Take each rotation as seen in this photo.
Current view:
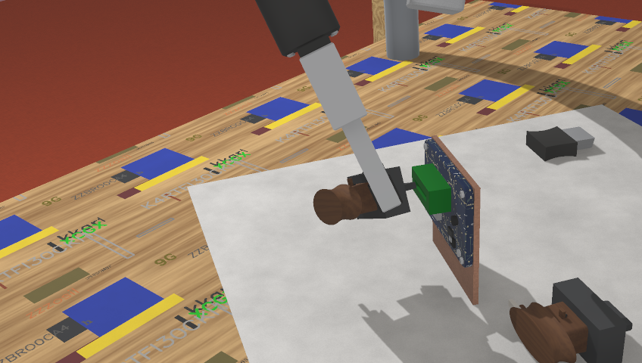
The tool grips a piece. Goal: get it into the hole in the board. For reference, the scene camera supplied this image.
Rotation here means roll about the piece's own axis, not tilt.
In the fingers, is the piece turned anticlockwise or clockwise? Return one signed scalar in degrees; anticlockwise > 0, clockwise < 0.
7.3

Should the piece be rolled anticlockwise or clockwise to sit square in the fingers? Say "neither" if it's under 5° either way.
clockwise
